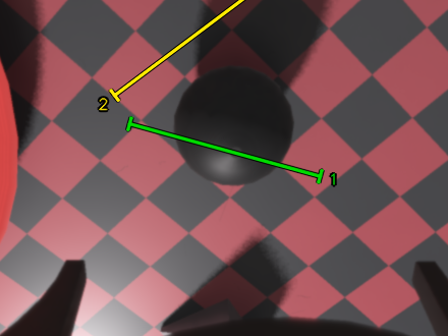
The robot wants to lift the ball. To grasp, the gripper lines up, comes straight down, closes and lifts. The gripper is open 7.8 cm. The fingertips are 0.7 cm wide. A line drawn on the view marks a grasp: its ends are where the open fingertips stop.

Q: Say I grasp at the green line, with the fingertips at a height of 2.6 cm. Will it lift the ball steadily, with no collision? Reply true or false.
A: true
